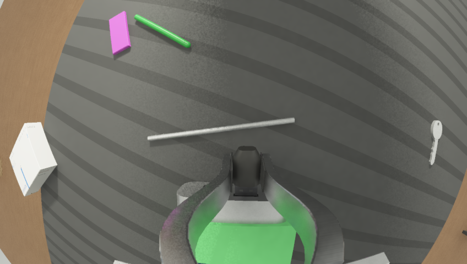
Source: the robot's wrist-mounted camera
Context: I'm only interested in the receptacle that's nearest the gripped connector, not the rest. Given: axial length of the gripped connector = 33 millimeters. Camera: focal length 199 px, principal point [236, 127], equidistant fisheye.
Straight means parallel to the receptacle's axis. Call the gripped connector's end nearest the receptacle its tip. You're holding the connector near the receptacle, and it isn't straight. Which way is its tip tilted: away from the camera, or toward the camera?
away
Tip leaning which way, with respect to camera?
Away from the camera.
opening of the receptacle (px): [245, 194]
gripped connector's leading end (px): [245, 193]
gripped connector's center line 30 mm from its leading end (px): [247, 153]
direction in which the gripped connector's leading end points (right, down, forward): [0.00, 0.93, 0.38]
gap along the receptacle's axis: 0.8 mm
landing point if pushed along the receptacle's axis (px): [245, 194]
